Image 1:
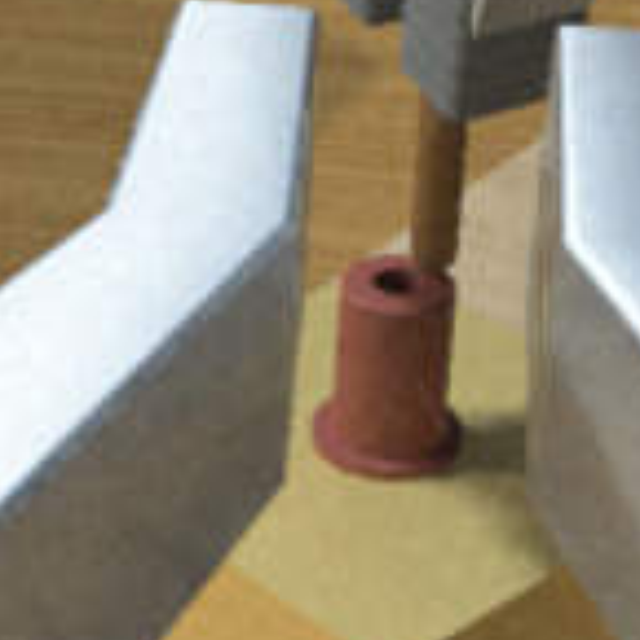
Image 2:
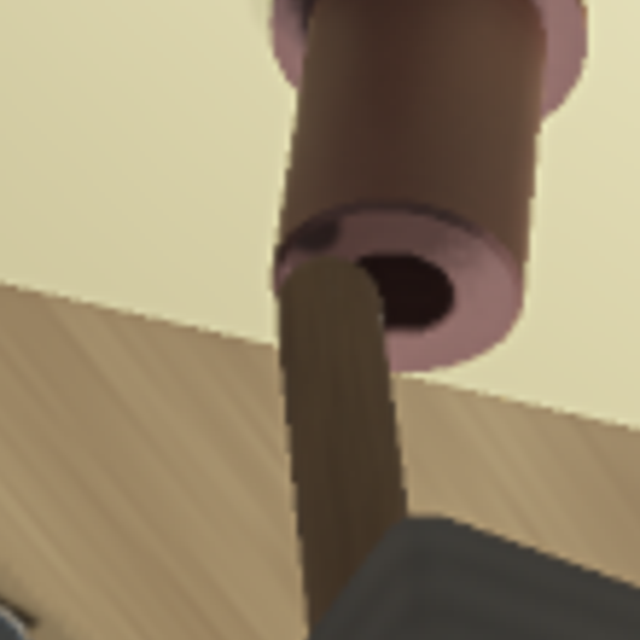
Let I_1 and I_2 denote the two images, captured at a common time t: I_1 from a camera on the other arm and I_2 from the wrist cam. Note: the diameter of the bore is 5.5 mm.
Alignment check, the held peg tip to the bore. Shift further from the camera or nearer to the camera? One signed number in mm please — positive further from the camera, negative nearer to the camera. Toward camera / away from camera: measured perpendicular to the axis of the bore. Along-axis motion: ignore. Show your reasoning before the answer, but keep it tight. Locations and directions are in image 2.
Image 2: leading end at (324, 274), bore at (396, 294)
Image 1: leading end at (432, 267), bore at (399, 281)
Let g be the gap along the axis, d the offset away from image 2's camera, and s the offset to the right in image 2
s ≈ -3.5 mm
In image 2 it looks -0.5 mm out along the axis: 0.74 g + 0.67 d + 0.01 s = -0.5
In image 1 it looks 3.3 mm across the axis (right is positive): -0.83 d - 0.56 s = 3.3
Solving: g = 0.8 mm, d = -1.6 mm
So: 1.6
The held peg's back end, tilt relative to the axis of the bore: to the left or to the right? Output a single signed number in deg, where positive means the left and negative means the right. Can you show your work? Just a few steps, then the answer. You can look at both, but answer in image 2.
Leading end at (324, 274)
10 mm back along its center line: (341, 423)
If it were straight, that would be at (301, 436)
The difference has a component of 38.3 px to the right
At about 22.26 px/mm, that's 38.3 / 22.26 = 1.7 mm
Its back end leans asin(1.7 / 10) = 10° that way, so its leading end points to the left
So: -10
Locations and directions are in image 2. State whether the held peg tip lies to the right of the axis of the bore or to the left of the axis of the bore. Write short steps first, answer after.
Leading end at (324, 274), bore at (396, 294)
Gap along the axis ≈ 0.8 mm
Pushed straight in, it lands at (325, 261)
Its miss has a component of 74.1 px to the left
Scale that way ≈ 21.26 px/mm
Offset = 74.1 / 21.26 = 3.5 mm
So: Left
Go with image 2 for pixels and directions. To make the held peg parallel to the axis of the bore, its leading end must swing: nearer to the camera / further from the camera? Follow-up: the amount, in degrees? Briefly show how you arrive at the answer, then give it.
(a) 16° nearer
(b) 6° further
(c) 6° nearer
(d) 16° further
If it were straight, the held peg would be seen about 48° from end-on
It's seen about 42° from end-on
Its back end leans 48 - 42 = 6° nearer to the camera, so its leading end points further from the camera
So: c
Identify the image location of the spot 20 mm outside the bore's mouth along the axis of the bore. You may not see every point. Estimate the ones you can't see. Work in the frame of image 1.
(413, 105)
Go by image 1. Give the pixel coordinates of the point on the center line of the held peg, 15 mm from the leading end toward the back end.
(441, 152)
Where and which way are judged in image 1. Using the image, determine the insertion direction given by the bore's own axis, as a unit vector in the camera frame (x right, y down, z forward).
[-0.08, 0.93, 0.37]
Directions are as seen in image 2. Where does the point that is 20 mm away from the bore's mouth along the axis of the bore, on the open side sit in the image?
(355, 629)
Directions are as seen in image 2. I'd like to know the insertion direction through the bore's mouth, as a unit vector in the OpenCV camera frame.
[0.15, -0.72, 0.68]
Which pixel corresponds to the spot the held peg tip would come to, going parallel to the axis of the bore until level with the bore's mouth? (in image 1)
(432, 274)
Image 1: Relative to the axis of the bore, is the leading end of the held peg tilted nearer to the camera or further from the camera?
Further
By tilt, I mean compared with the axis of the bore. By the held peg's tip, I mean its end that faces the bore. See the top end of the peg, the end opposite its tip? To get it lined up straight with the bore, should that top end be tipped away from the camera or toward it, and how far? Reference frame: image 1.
Away from the camera, 12 degrees.
